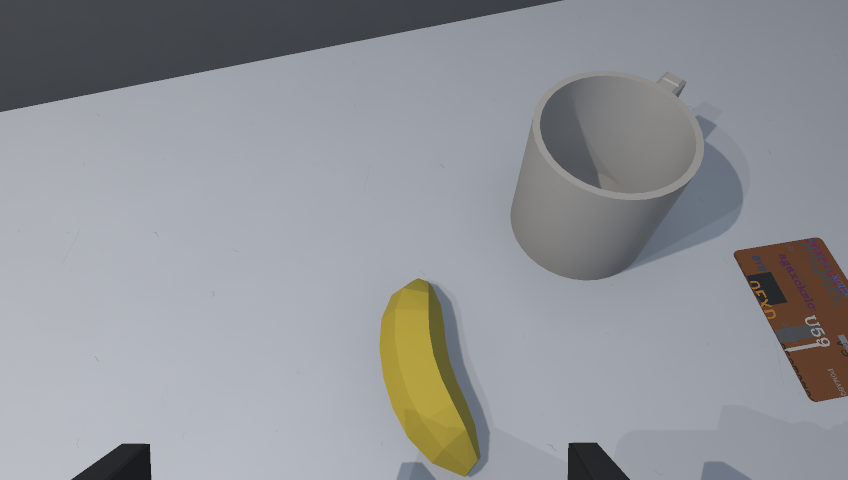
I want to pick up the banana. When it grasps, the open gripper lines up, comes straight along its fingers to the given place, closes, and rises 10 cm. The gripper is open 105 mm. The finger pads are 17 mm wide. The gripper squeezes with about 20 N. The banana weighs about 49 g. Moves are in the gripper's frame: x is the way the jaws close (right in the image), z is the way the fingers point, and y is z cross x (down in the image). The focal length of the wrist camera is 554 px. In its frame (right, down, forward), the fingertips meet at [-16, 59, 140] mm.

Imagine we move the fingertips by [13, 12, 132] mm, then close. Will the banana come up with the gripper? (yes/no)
yes

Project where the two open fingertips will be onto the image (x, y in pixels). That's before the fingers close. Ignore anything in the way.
[312, 362] and [525, 361]

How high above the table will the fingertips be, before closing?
9 mm
